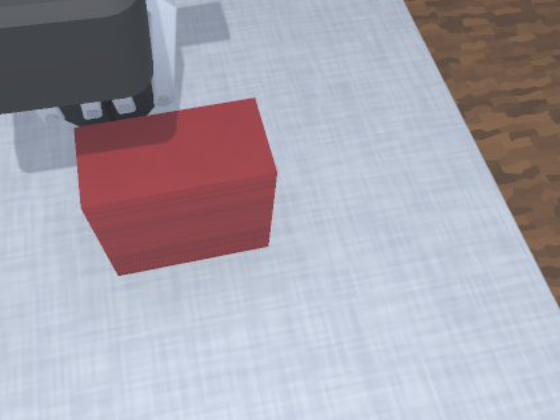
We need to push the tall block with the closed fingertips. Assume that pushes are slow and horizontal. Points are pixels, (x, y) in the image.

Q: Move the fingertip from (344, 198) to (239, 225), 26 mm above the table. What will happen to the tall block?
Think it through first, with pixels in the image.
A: In the image, it goes mostly left.
The center of mass is at (181, 193). Projected to the push's height, it's at (182, 199).
The push's line passes below the center of mass.
Pushing left, below the center of mass, turns it clockwise.
Answer: It slides, and turns clockwise by about 10° (seen from above).
